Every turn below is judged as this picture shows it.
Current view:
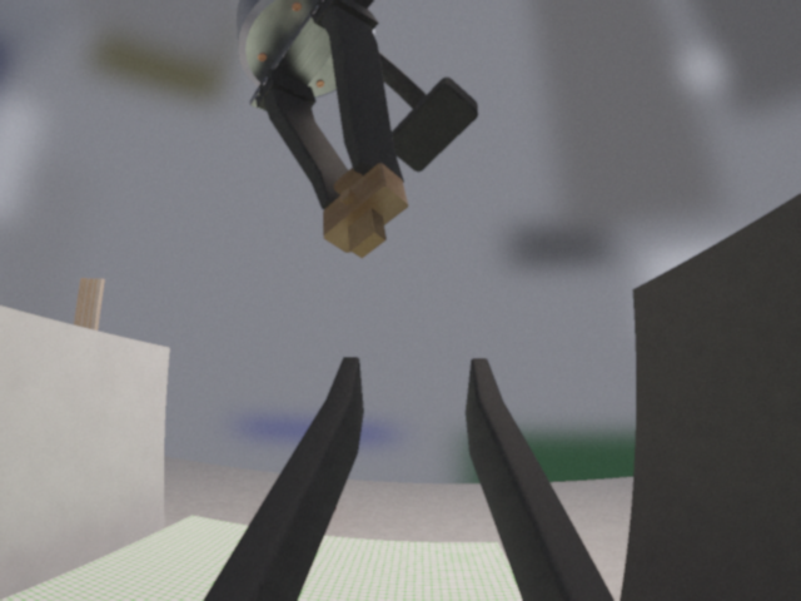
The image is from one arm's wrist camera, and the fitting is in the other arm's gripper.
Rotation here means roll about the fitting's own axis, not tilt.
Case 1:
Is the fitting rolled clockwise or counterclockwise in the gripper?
Clockwise
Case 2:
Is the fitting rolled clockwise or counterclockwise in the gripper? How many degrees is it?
Clockwise, 9°
